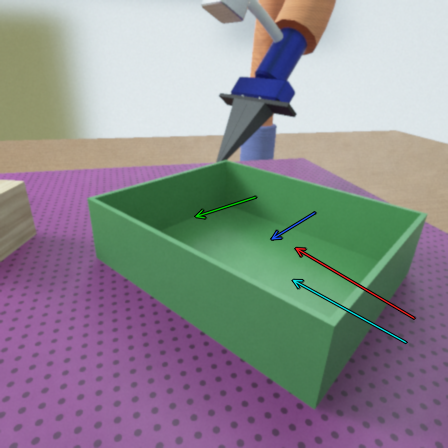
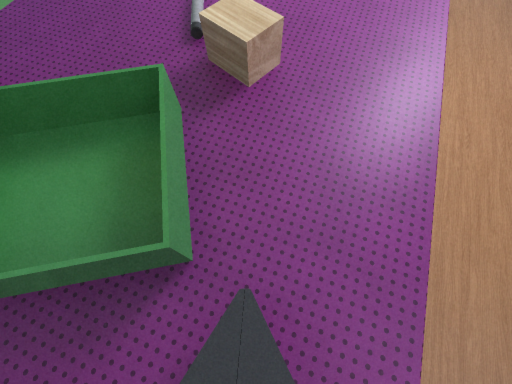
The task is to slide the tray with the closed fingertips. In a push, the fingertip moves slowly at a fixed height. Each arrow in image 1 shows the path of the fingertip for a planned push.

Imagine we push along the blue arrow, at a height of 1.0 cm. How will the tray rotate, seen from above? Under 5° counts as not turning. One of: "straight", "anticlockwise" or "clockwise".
straight
